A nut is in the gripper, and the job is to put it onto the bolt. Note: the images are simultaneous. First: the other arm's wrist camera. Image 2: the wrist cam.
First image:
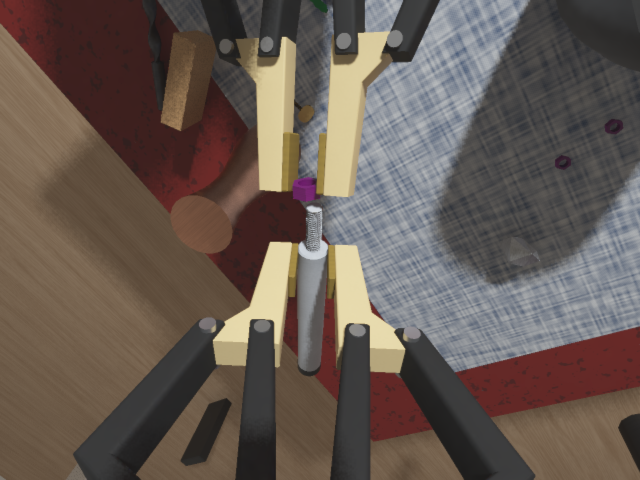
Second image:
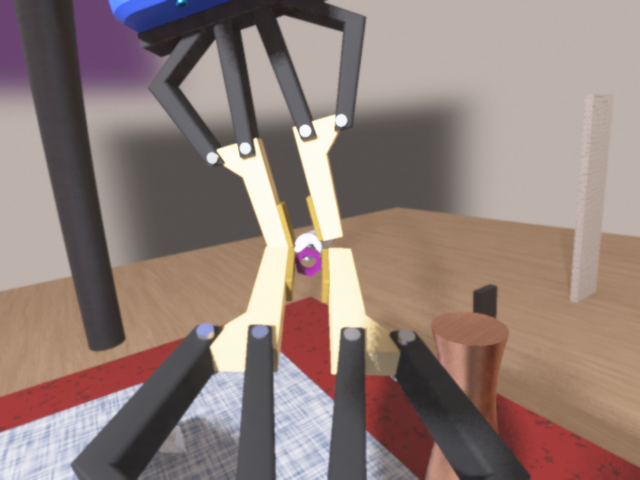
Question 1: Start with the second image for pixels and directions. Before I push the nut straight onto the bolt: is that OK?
No. Swing the nut's back end 8 degrees left and 10 degrees up in the image, pivoting on its leading end. Move the nut 3.3 mm left and 2.6 mm up in the image. Then guide it straight on.
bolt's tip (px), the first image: (314, 206)
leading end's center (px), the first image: (307, 196)
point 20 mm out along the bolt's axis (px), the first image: (316, 156)
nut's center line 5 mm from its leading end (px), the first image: (306, 182)
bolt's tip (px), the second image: (300, 252)
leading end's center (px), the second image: (308, 259)
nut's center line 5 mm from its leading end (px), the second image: (308, 263)
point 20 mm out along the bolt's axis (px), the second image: (291, 258)
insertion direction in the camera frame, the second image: [0.13, -0.07, 0.99]
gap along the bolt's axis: 2.2 mm
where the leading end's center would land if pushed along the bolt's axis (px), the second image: (309, 258)
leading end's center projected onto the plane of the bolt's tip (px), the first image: (307, 201)
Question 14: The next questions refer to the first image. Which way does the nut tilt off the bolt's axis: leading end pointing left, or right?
right
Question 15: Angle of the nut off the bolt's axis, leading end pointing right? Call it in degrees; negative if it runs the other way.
5
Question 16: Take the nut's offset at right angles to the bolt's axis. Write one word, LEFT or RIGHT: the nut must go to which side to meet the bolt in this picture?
RIGHT
